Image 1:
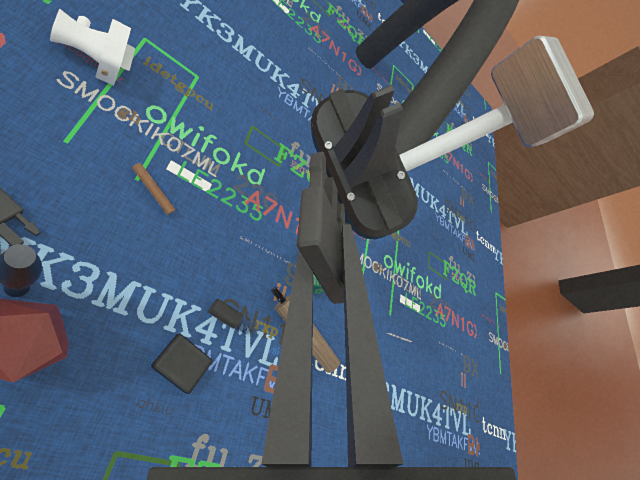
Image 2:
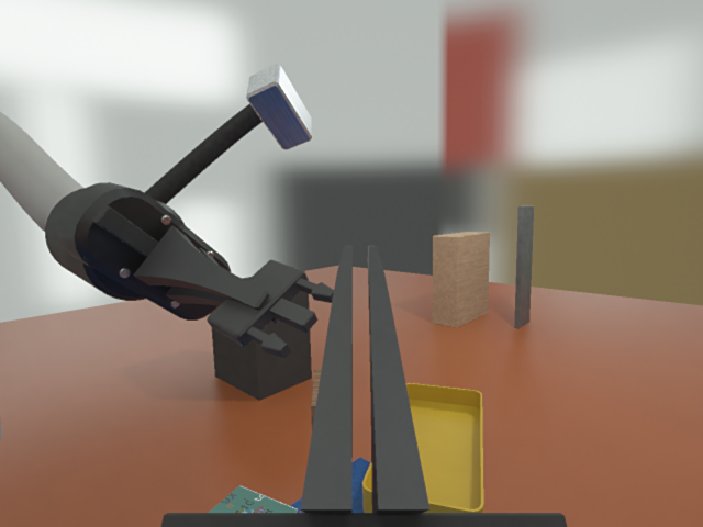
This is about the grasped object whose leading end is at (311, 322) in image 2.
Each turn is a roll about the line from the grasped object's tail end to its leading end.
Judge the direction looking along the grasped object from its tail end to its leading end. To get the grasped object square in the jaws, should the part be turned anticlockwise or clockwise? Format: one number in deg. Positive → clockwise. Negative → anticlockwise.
17
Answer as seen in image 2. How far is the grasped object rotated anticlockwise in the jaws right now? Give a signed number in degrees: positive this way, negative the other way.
-17
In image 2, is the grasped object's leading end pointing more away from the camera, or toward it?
toward
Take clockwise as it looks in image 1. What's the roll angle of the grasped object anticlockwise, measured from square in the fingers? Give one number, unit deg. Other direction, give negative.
17
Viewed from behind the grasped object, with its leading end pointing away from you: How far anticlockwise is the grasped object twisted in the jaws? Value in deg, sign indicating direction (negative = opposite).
17
